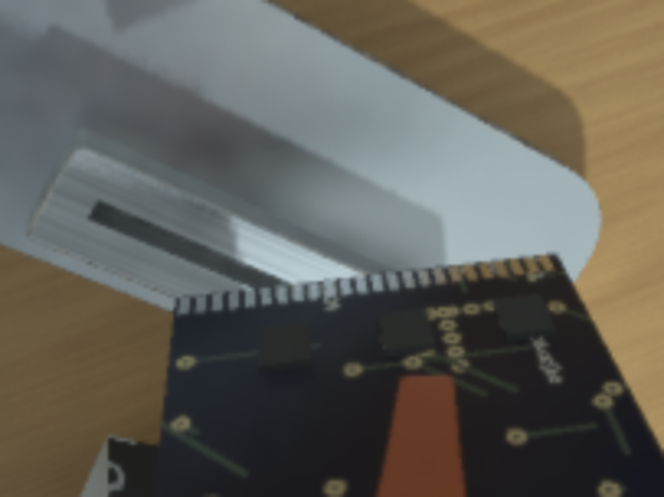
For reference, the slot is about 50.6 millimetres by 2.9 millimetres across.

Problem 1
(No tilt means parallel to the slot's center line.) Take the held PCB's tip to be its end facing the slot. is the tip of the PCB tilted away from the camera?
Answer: no

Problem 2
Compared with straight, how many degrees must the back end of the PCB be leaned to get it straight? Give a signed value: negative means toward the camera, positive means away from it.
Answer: -3°

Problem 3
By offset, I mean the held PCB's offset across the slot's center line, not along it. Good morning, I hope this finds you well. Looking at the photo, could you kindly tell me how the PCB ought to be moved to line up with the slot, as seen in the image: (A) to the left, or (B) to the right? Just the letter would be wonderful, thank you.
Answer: A

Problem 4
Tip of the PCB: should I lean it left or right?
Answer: Left.

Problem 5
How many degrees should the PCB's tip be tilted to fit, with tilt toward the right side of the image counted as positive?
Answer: -9°

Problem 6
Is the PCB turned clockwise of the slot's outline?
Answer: No.

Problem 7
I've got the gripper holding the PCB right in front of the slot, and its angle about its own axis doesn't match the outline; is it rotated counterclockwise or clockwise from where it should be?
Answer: It's rotated 36° counterclockwise from where it should be.
